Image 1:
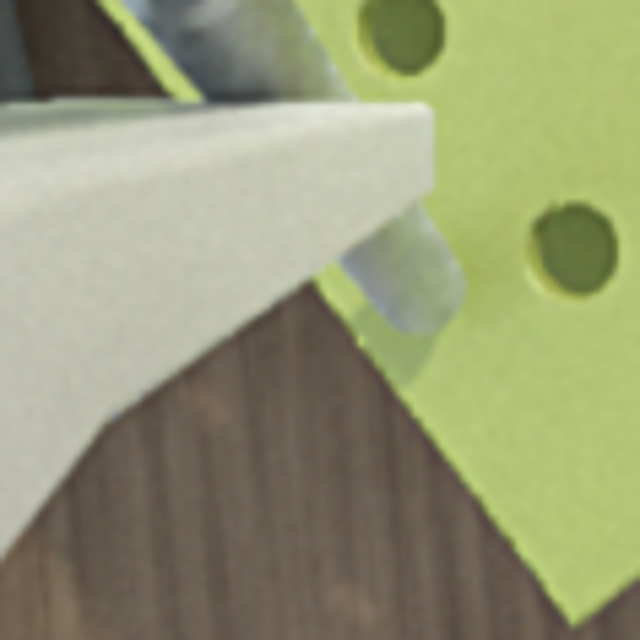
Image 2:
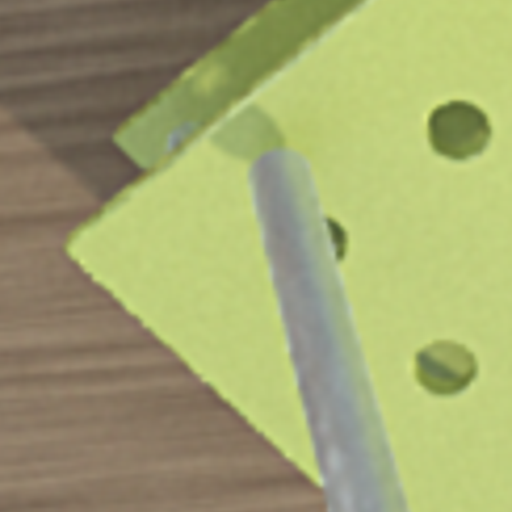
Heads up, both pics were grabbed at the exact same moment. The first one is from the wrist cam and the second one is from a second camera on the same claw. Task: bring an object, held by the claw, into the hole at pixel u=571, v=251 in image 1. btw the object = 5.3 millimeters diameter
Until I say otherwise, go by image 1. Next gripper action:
Tilt the object's back end 13 degrees down in the image and 16 degrees away from the camera, pivoting on its tip. Move the object 8.7 mm toward the camera. Then slide it straight in.
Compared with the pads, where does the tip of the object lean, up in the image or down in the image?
Down
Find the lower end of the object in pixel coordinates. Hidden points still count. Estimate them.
(421, 291)
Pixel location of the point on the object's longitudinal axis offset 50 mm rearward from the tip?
(246, 49)
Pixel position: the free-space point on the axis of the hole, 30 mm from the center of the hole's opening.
(391, 306)
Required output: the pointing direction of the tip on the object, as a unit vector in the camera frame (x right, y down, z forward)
[0.05, 0.29, 0.95]
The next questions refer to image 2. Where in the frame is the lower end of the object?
(277, 169)
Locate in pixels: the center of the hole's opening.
(314, 244)
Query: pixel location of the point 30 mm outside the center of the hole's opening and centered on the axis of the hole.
(259, 461)
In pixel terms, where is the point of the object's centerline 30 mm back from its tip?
(346, 427)
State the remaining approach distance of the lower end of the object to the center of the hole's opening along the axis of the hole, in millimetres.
2.1 mm
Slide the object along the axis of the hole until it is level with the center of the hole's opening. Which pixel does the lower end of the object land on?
(281, 157)
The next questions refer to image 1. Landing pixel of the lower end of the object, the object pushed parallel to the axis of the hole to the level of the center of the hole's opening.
(433, 287)
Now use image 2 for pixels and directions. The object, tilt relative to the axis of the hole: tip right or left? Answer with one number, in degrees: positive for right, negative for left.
-20
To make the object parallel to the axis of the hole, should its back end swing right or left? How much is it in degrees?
Left, 20 degrees
